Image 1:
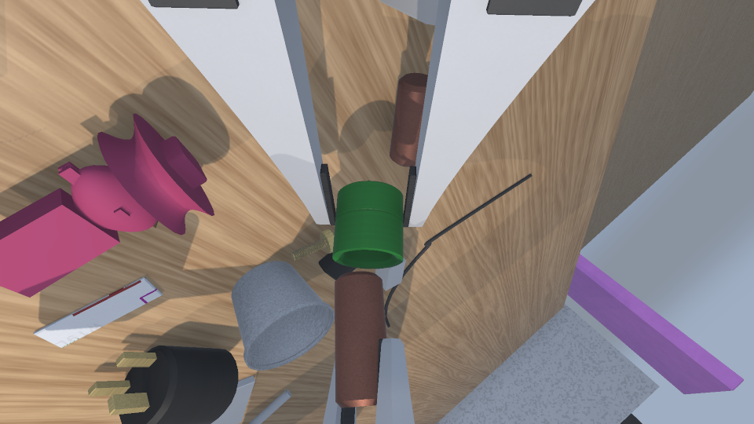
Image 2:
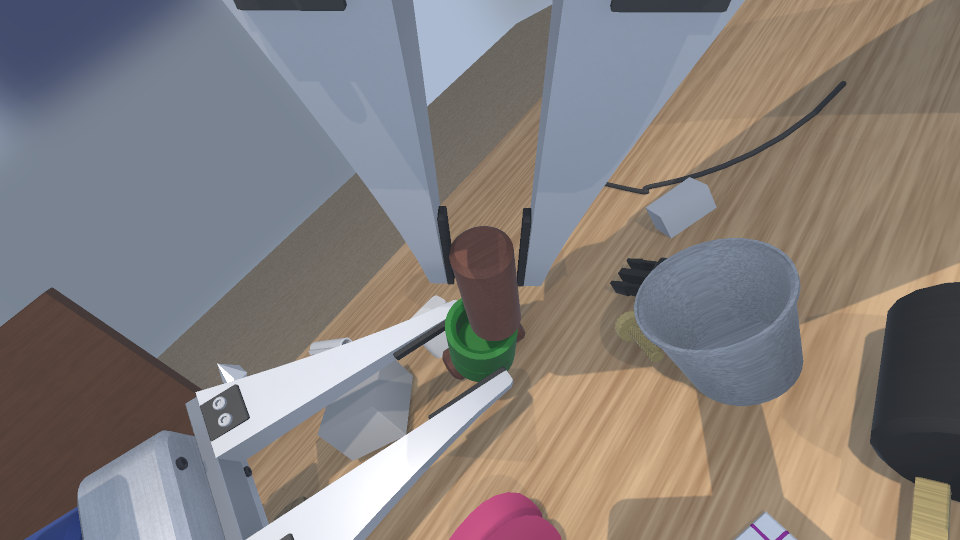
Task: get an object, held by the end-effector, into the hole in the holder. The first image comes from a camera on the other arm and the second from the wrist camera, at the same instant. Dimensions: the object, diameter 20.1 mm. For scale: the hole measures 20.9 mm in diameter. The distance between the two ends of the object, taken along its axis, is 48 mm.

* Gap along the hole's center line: 6.8 mm
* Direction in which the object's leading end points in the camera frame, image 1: [-0.06, -0.88, 0.47]
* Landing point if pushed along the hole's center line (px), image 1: [359, 261]
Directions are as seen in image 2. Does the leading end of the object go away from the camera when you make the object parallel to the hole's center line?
Yes
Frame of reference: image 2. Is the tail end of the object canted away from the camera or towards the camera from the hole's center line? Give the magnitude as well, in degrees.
2 degrees away
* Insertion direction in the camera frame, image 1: [0.03, -0.91, 0.41]
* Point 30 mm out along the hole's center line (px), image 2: [479, 289]
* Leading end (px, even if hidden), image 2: [495, 319]
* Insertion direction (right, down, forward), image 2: [0.02, 0.52, 0.86]
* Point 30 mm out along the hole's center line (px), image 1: [365, 334]
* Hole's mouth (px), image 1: [367, 259]
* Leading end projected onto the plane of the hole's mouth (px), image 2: [495, 326]
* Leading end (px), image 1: [358, 277]
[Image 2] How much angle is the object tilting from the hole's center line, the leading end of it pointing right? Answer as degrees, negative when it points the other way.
6
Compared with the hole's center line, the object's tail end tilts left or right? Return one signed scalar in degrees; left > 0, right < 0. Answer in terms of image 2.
6
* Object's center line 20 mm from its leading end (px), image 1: [360, 326]
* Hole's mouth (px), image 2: [481, 324]
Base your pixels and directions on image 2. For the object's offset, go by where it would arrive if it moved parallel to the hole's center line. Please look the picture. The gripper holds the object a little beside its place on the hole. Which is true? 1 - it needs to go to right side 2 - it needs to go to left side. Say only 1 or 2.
2
